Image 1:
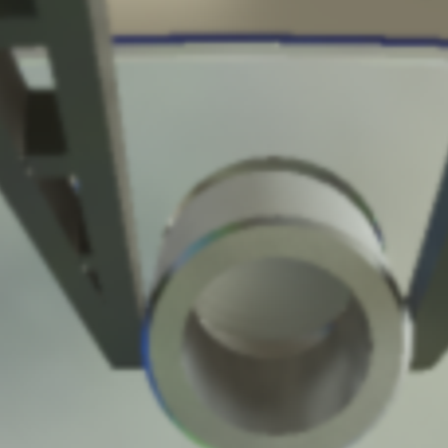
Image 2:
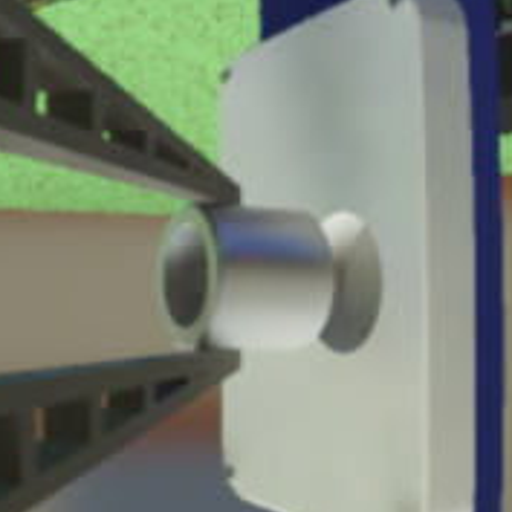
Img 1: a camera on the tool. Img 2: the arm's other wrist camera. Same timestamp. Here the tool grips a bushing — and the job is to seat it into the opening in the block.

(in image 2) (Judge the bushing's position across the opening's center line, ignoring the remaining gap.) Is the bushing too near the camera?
Yes

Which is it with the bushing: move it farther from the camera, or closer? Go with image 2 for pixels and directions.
Move it farther from the camera, 2 mm.

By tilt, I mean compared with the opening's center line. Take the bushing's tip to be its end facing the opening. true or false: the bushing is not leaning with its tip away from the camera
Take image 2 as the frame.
false

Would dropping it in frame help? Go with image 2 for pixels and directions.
Yes

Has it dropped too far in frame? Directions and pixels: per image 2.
No
